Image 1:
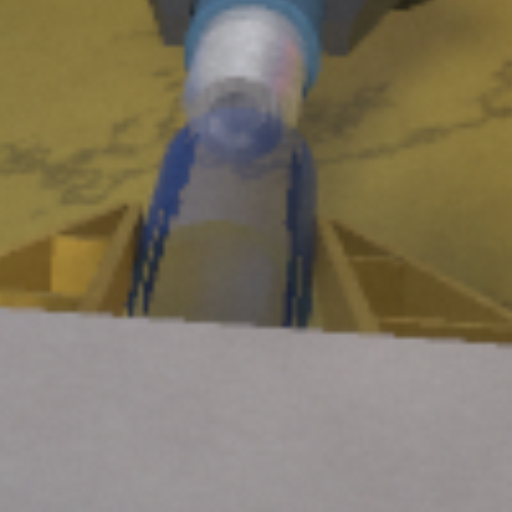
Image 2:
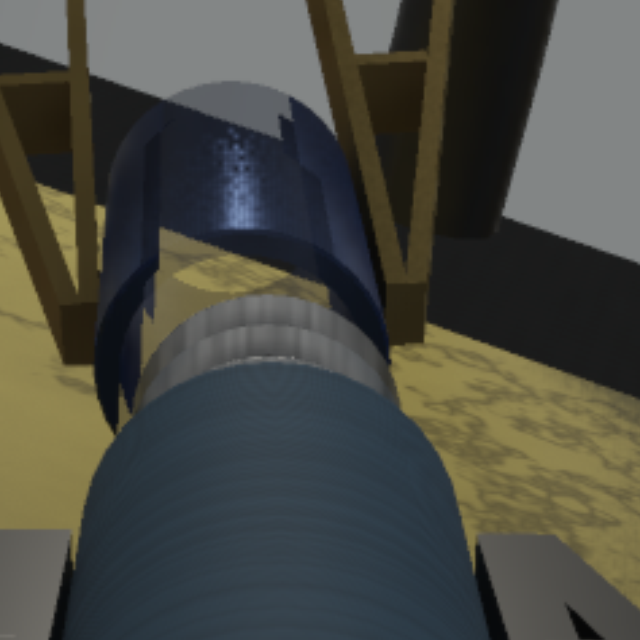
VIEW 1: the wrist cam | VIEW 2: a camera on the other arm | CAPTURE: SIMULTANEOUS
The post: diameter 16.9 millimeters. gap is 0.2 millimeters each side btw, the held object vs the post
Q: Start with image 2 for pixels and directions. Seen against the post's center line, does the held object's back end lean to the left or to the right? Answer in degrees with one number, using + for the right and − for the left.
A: -1
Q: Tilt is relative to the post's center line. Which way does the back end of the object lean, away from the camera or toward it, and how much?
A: Toward the camera, 4 degrees.
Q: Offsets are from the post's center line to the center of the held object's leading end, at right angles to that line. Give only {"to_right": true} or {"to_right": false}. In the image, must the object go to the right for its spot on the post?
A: {"to_right": true}
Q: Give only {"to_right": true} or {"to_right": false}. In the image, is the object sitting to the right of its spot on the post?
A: {"to_right": false}
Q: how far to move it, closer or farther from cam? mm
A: closer, 2.9 mm
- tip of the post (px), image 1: [237, 120]
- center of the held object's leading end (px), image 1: [238, 179]
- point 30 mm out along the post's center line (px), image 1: [213, 226]
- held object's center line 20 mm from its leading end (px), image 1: [227, 246]
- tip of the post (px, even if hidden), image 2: [265, 392]
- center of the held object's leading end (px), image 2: [242, 369]
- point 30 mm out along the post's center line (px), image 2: [260, 250]
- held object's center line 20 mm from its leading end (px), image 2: [234, 262]
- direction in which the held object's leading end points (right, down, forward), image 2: [0.01, 0.28, -0.96]
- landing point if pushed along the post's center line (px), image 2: [242, 435]
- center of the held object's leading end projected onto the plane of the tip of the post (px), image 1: [247, 139]
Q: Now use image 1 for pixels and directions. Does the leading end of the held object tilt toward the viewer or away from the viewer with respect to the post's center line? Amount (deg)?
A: away, 4 degrees
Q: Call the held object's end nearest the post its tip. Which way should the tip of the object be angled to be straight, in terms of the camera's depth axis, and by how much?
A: Toward the camera, 4°
